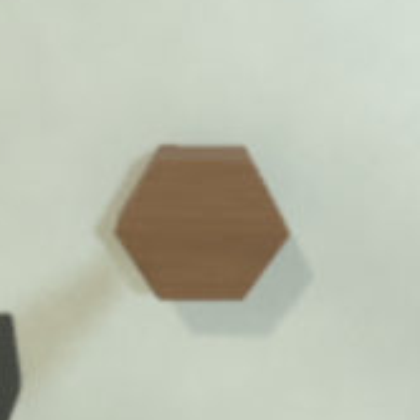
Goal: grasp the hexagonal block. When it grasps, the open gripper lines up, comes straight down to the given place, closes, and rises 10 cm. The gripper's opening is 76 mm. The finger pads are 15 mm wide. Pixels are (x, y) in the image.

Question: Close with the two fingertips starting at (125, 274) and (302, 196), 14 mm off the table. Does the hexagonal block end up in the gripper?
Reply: Yes.
